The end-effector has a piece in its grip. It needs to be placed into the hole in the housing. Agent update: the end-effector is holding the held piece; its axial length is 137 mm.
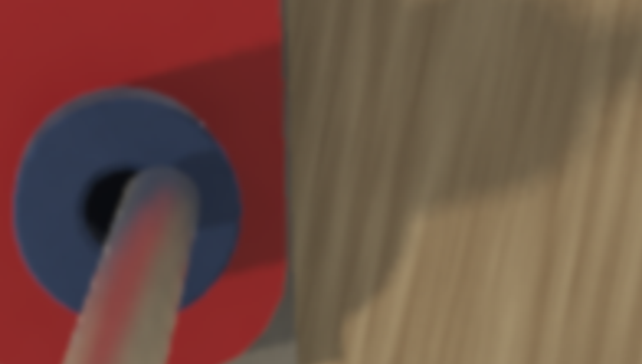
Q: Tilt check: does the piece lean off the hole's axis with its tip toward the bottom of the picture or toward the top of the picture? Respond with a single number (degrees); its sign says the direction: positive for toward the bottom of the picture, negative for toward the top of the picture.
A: -8
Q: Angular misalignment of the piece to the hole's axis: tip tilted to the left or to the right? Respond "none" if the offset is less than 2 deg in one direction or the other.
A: right
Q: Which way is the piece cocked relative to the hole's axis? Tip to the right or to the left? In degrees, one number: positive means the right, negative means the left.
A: 6
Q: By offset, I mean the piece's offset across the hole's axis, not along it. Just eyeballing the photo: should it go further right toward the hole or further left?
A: It should go further left.
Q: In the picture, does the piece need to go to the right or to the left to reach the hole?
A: It needs to go to the left.
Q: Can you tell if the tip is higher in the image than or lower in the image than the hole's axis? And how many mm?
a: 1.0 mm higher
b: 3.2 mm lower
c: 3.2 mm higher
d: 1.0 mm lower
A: a
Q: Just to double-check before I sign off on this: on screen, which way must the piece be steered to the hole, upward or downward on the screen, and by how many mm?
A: Downward, 1.0 mm
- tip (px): (161, 203)
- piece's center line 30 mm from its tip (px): (133, 301)
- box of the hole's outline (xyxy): [84, 170, 169, 254]
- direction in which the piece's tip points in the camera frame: [0.19, -0.23, 0.95]
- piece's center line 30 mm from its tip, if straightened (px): (180, 248)
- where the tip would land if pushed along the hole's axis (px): (160, 201)
